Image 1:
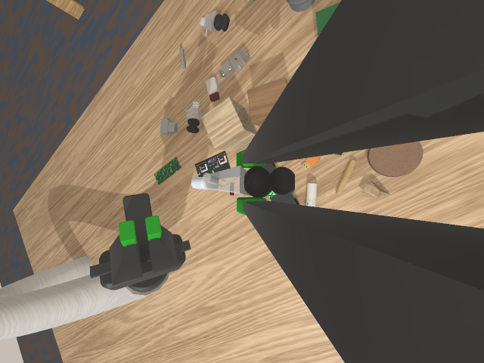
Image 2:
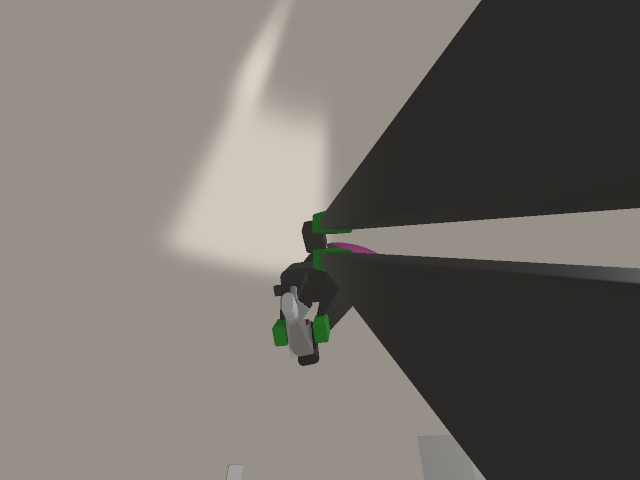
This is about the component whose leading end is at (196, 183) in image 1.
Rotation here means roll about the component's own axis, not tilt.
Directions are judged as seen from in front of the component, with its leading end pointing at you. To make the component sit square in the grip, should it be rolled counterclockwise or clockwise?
clockwise

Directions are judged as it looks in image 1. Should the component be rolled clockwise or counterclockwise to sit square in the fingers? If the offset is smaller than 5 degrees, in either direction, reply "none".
counterclockwise

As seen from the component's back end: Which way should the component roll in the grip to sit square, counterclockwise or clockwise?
counterclockwise

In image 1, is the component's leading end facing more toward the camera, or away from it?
away
